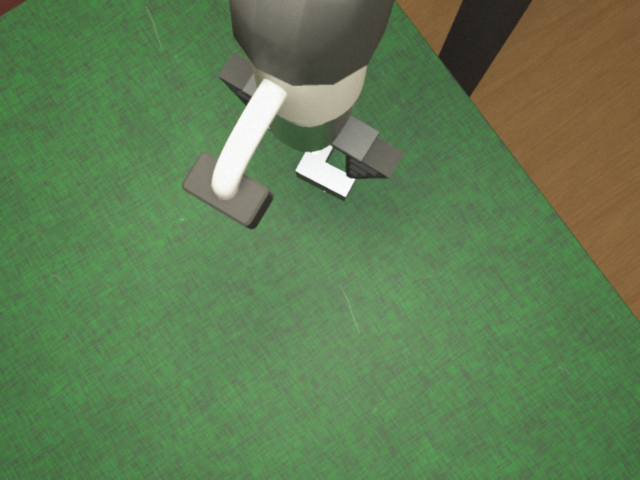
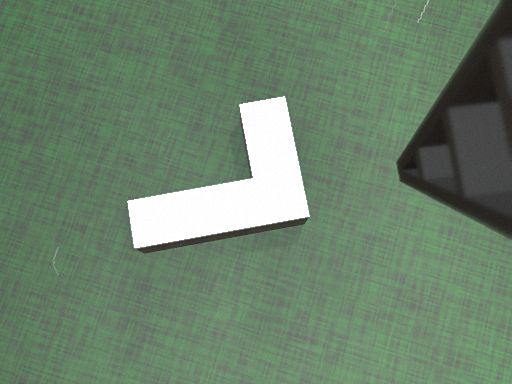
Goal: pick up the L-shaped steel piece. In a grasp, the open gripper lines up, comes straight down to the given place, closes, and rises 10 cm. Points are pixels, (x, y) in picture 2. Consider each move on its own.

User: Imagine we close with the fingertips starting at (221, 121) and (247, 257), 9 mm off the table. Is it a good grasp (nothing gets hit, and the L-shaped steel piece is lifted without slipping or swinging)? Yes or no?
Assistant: Yes

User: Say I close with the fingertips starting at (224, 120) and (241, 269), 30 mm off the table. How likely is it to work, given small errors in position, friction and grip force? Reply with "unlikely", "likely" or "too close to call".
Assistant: unlikely

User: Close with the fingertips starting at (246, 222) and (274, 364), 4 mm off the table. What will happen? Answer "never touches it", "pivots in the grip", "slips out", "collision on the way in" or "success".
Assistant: collision on the way in

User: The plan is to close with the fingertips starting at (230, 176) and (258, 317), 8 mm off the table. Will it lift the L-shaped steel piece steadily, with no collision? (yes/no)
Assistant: yes

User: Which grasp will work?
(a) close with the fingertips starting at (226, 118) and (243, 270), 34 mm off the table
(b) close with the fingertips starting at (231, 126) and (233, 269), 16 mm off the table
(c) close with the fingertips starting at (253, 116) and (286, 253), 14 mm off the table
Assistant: (b)

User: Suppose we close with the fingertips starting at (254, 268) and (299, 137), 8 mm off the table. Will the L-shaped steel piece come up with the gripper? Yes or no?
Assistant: No
